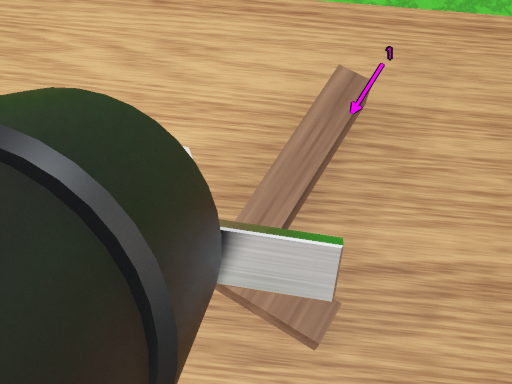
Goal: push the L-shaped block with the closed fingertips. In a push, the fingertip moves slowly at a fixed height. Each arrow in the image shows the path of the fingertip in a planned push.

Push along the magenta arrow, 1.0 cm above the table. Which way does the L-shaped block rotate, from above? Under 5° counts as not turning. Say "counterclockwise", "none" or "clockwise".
none
